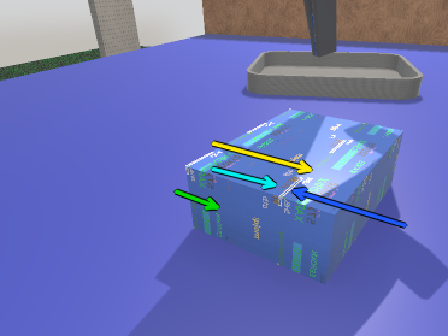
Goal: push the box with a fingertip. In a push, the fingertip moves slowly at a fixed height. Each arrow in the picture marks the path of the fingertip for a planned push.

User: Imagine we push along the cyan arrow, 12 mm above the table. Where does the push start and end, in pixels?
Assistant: From (213, 169) to (274, 184)

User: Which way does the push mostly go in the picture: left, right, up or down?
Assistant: right

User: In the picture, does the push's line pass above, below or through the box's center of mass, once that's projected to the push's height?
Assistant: Through it

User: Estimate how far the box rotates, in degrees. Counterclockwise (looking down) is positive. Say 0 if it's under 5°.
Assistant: 0
